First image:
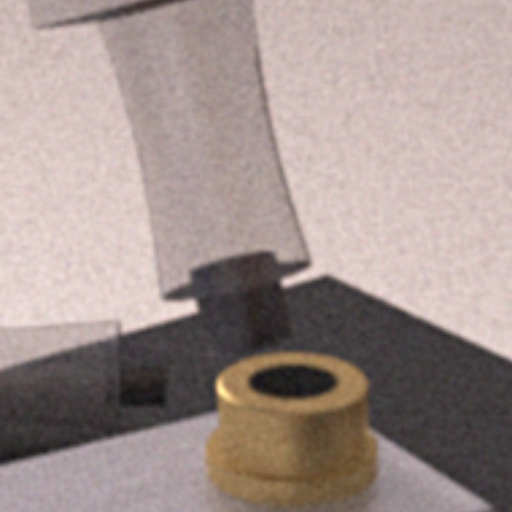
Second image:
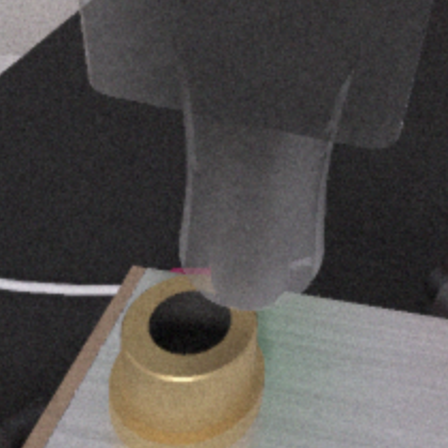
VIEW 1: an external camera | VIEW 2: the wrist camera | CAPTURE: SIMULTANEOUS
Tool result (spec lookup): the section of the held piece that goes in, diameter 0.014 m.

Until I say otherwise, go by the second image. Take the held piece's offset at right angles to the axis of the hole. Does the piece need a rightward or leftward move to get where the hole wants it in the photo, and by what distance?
Leftward, 10.2 mm
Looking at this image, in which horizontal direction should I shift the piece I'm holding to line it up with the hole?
To the left.
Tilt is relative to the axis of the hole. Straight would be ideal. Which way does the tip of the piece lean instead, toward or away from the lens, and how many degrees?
Away from the lens, 18°
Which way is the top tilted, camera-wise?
Toward the camera.
